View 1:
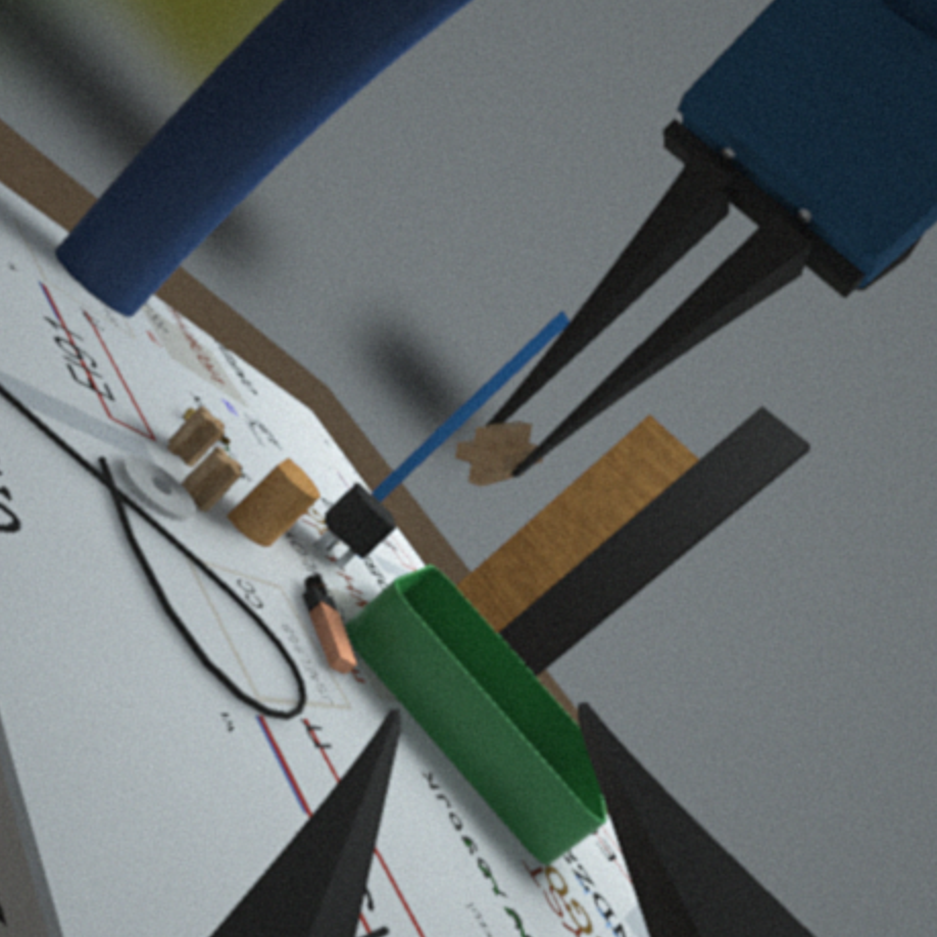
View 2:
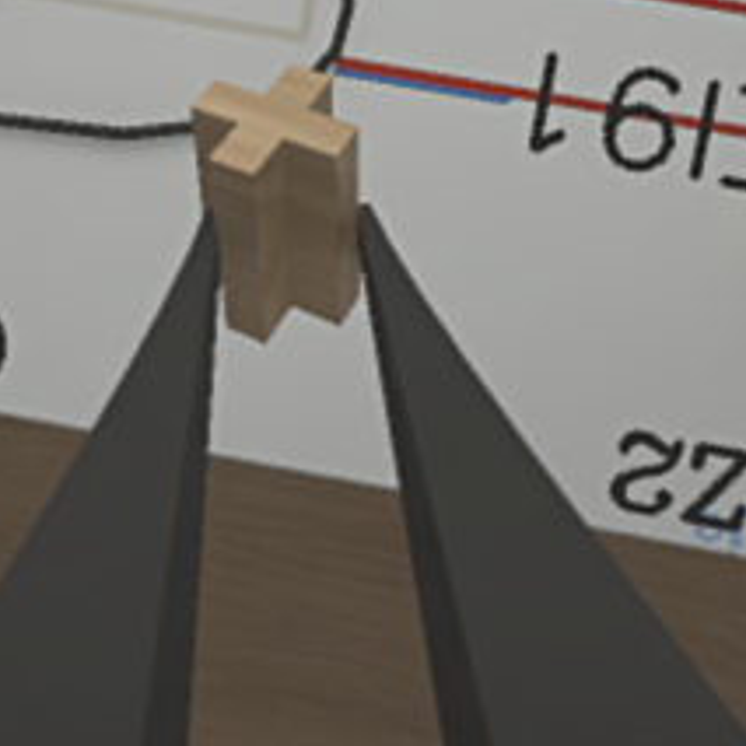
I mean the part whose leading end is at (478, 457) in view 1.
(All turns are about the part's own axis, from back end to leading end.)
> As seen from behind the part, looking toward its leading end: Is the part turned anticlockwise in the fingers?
no
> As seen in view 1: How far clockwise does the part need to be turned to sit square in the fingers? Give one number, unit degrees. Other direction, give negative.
31
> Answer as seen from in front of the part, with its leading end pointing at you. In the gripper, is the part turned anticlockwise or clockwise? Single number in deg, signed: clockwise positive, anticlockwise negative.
-31
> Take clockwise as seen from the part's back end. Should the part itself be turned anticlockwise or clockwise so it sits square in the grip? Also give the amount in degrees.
anticlockwise, 31 deg
